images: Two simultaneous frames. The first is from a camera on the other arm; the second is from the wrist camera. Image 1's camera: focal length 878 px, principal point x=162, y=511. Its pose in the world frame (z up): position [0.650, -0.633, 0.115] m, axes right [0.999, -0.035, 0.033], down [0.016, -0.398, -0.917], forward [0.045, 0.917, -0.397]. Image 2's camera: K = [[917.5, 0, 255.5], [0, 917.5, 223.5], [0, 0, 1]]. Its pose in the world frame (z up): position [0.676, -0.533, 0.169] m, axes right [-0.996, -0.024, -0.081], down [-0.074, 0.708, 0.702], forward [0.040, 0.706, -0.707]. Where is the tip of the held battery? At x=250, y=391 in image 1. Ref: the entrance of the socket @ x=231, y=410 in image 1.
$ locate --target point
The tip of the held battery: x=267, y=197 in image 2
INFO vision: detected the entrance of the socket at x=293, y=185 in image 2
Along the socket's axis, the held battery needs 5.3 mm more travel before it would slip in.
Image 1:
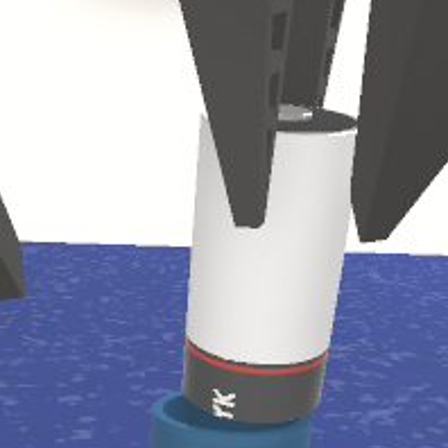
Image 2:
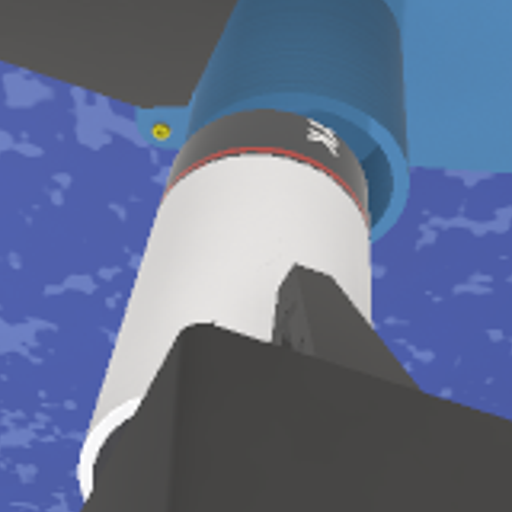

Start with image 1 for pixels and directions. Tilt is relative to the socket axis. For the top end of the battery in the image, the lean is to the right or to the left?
right
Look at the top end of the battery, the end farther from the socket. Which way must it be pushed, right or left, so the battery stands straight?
Left
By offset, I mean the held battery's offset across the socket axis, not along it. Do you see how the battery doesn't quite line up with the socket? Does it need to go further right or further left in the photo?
It needs to go further left.
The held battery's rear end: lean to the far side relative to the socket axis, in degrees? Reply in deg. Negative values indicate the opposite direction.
-10
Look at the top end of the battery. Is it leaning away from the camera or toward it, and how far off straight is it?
Toward the camera, 10 degrees
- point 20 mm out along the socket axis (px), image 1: x=237, y=328
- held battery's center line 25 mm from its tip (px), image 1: x=262, y=290
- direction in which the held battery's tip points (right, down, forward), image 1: [-0.05, 0.83, 0.56]
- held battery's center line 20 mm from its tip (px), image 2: x=257, y=270
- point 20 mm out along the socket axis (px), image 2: x=286, y=272
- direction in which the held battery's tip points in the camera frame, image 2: [0.09, -0.56, 0.82]
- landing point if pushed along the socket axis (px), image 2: x=269, y=176
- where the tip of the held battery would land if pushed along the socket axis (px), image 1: x=249, y=412
